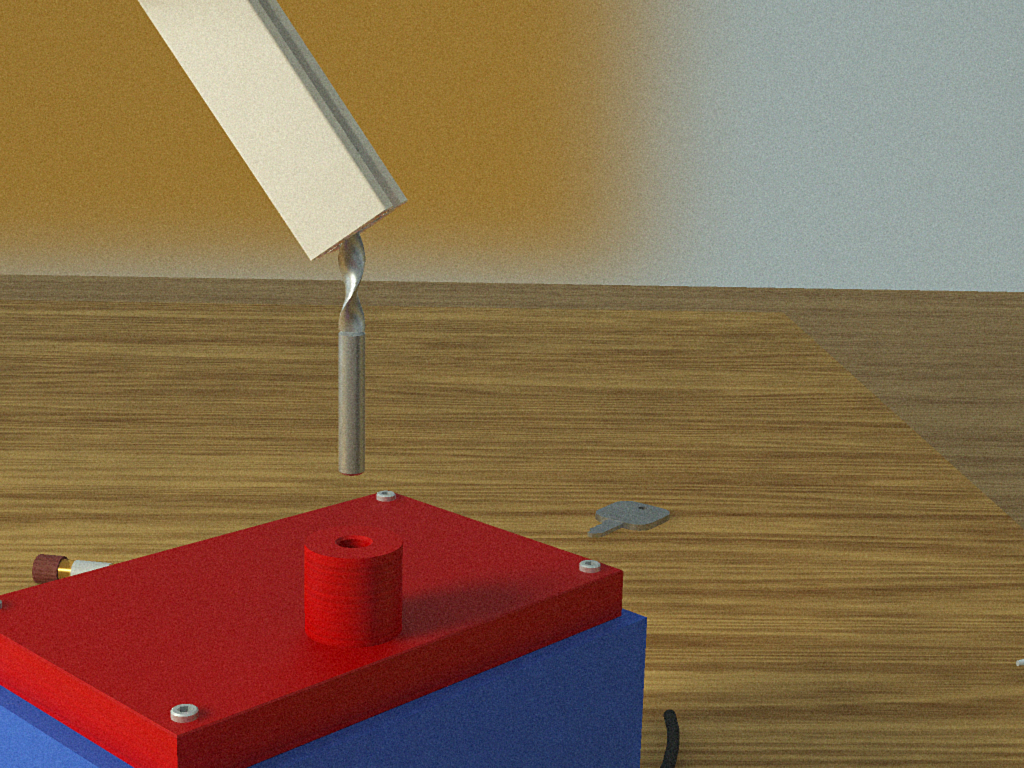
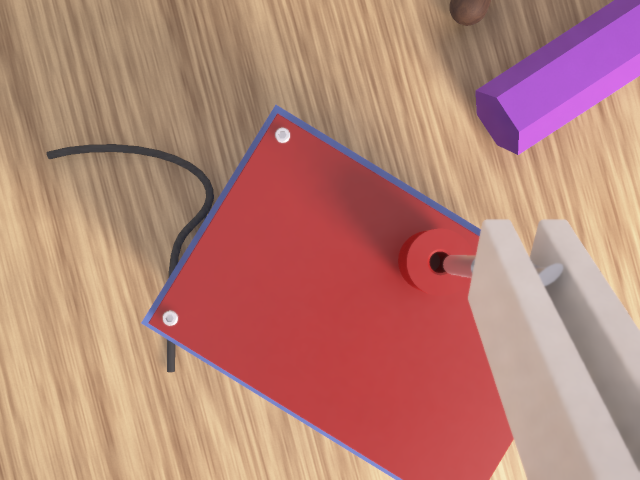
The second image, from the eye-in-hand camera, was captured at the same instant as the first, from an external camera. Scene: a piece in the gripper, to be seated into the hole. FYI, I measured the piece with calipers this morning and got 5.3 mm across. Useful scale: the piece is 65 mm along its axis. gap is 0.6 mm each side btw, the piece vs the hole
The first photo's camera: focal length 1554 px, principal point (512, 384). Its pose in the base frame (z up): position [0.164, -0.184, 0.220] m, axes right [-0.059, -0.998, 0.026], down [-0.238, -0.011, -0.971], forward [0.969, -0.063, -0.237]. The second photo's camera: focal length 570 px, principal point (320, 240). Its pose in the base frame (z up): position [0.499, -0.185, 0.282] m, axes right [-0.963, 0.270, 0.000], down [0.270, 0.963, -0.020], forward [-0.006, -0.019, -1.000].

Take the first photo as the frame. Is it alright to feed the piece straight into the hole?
Yes. It's lined up and straight, so guide it straight in.
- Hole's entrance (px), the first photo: (353, 541)
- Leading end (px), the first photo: (351, 472)
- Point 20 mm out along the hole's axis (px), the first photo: (353, 447)
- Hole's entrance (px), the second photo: (440, 262)
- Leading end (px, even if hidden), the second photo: (452, 264)
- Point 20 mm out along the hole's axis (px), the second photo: (456, 263)
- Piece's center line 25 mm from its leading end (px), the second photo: (478, 267)
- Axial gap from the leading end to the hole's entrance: 14.7 mm
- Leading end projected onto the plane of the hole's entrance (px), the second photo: (441, 263)
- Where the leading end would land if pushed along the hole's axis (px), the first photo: (351, 541)
